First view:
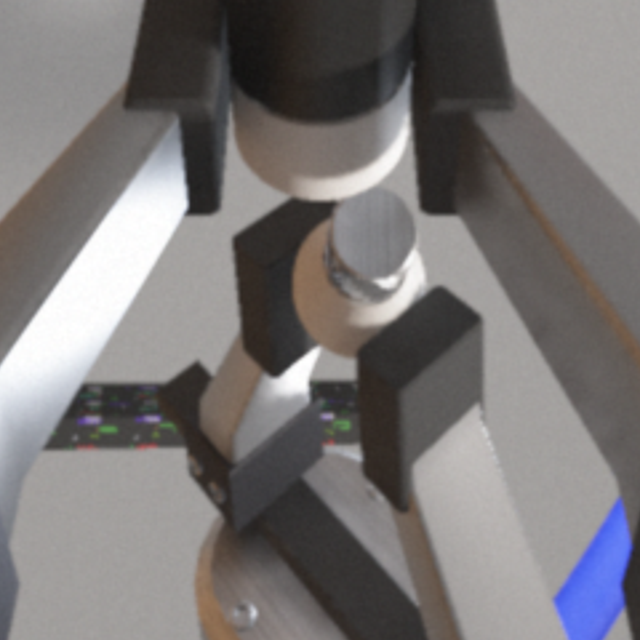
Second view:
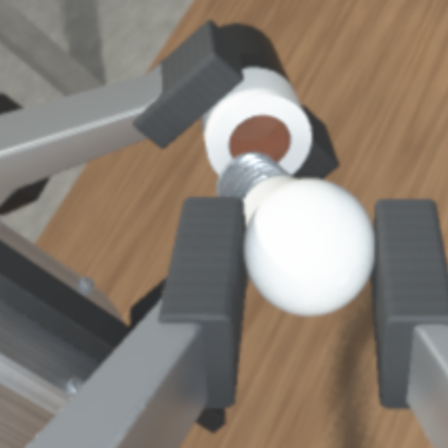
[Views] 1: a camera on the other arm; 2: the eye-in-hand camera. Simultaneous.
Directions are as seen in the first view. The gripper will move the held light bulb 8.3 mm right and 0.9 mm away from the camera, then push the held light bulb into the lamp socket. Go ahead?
Not yet. That move goes the wrong way. Tilt the held light bulb's back end 4° right and 15° toward the camera, pivoting on its leading end. Move the held light bulb 8.3 mm left and 0.9 mm away from the camera. Then push it straight in.
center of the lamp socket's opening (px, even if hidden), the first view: (320, 120)
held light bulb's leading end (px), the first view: (374, 231)
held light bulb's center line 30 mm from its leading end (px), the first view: (357, 285)
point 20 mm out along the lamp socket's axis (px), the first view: (320, 205)
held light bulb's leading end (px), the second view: (247, 183)
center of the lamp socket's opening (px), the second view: (260, 142)
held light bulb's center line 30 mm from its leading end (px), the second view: (313, 249)
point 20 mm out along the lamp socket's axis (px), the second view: (275, 189)
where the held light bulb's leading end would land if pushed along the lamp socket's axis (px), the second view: (231, 125)
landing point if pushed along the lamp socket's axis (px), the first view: (379, 128)
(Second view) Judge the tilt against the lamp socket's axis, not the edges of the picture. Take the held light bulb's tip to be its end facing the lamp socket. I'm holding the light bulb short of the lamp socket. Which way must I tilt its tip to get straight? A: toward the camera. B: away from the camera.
A
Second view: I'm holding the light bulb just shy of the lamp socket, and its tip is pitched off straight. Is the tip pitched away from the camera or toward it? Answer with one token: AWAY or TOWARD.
AWAY
